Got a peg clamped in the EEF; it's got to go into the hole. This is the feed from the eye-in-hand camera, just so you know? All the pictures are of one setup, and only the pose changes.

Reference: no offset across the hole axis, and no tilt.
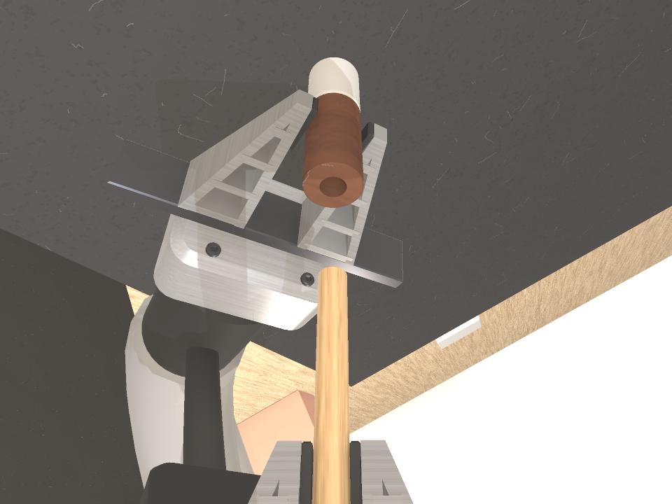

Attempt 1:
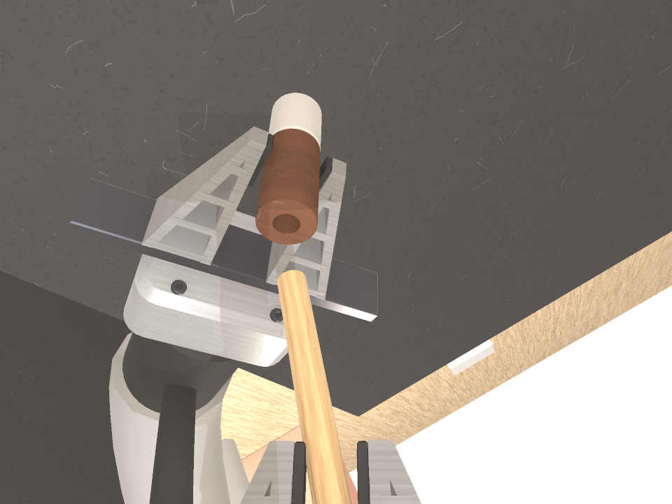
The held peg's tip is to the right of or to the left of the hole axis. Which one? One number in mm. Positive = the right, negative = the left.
2
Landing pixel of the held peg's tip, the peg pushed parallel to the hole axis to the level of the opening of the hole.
(295, 215)
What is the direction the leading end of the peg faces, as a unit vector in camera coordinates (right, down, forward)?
[-0.19, -0.74, 0.64]
